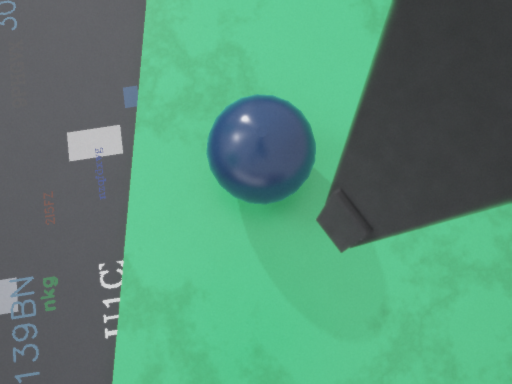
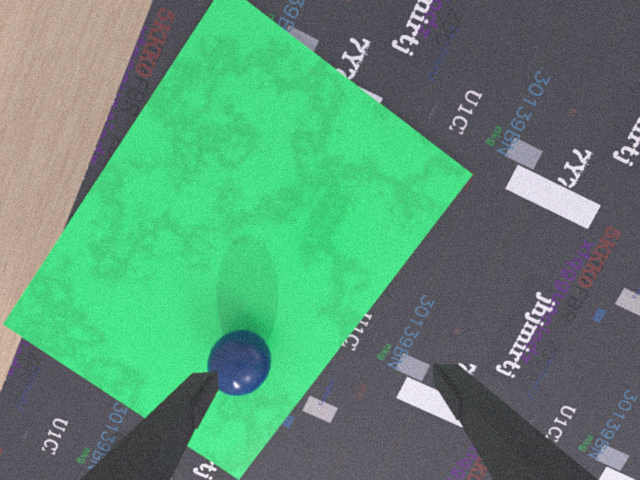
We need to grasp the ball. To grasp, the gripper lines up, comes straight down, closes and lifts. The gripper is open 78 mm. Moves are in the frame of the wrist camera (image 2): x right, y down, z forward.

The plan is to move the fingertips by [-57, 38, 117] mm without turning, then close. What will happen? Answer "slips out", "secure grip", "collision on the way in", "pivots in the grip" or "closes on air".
secure grip

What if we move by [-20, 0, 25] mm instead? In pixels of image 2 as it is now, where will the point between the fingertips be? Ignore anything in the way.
[278, 353]

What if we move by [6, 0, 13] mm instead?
[340, 363]

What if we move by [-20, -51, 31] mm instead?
[280, 236]

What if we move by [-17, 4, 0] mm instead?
[278, 386]

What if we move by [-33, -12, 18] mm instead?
[244, 329]

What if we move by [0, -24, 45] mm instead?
[323, 290]
